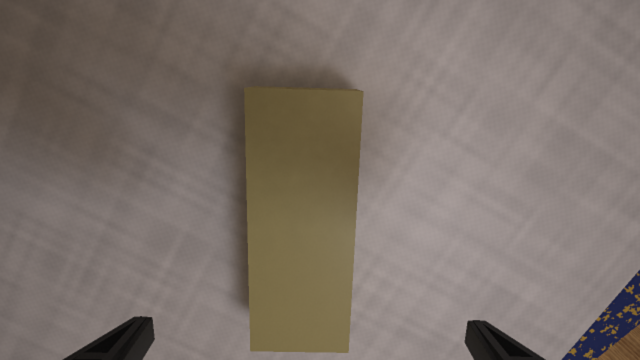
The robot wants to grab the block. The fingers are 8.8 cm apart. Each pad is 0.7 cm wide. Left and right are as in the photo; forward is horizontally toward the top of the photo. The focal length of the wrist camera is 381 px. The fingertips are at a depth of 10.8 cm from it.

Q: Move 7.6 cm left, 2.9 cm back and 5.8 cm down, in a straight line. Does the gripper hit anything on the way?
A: Yes.

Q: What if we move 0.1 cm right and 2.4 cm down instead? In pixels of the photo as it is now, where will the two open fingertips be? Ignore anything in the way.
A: [185, 283] and [441, 286]

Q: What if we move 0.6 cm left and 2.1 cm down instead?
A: [162, 288] and [424, 291]
